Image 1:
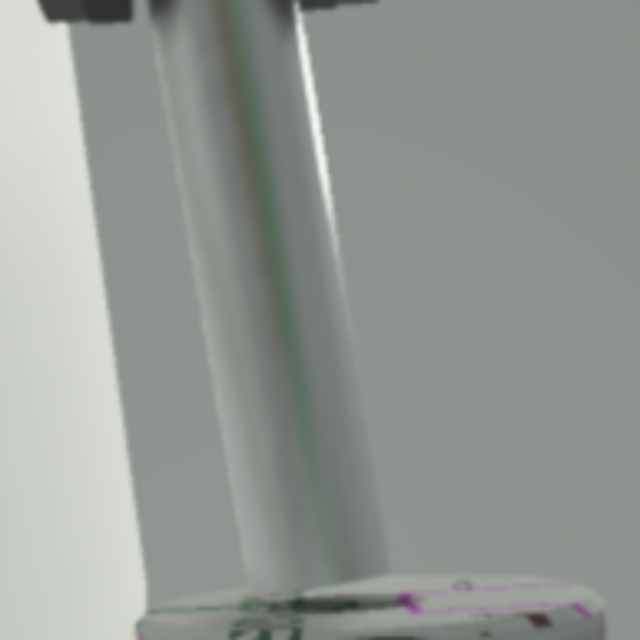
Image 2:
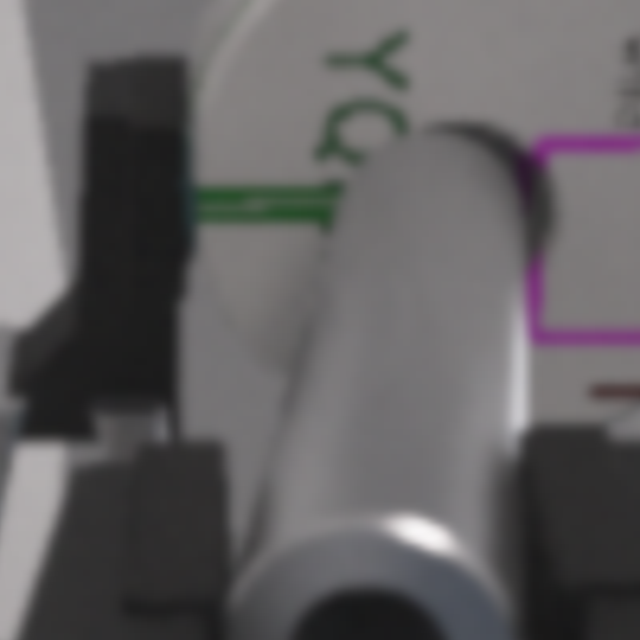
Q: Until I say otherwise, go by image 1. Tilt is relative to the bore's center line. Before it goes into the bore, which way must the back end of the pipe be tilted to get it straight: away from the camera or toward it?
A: The back end must be tilted 3° toward the camera.

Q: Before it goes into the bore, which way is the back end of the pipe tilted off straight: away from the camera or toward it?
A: The back end is tilted 3° away from the camera.

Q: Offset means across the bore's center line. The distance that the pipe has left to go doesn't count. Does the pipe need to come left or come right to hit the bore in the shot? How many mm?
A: Right, 2.8 mm

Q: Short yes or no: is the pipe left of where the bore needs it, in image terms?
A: Yes

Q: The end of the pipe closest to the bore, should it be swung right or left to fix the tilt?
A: It should be swung left.
